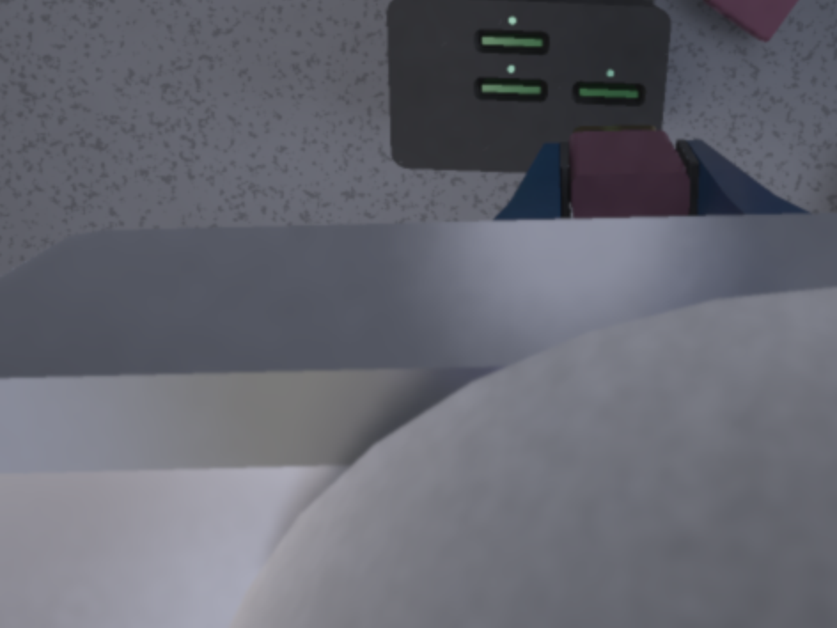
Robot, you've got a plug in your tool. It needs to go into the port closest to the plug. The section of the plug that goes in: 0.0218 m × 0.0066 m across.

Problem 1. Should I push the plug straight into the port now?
No. Turn the plug 4° clockwise, as seen from its rear end. Shift the plug 1 mm right and 5 mm up in the image. Then push it straight in.
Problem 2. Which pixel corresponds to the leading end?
[614, 137]
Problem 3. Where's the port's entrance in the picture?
[608, 93]
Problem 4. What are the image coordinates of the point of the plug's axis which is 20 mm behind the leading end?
[621, 164]
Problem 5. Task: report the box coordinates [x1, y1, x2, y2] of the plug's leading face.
[572, 124, 656, 150]
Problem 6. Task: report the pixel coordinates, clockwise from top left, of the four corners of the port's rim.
[572, 80], [646, 83], [644, 106], [571, 103]
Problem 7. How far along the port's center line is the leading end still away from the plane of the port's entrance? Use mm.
Unclear from nearly end-on: about 13 to 33 mm. A look from the side would help.
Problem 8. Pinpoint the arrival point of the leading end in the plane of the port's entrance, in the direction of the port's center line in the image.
[606, 109]
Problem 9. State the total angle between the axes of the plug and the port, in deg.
1
